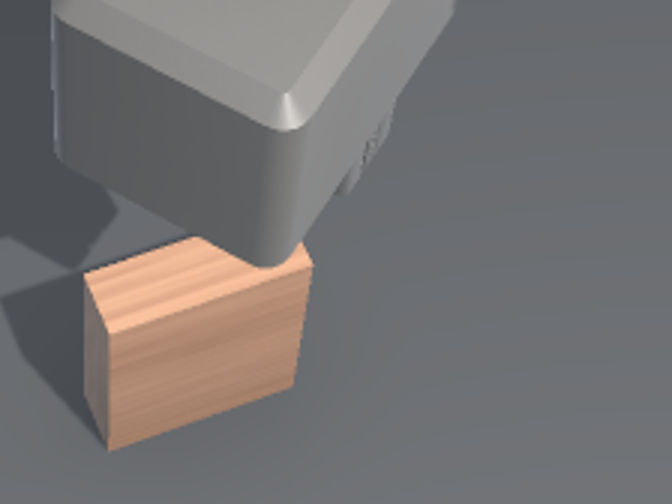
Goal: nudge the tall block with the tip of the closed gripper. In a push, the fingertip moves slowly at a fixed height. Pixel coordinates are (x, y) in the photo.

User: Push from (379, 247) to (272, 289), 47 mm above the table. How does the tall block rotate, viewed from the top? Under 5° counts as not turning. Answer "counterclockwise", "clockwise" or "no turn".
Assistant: no turn
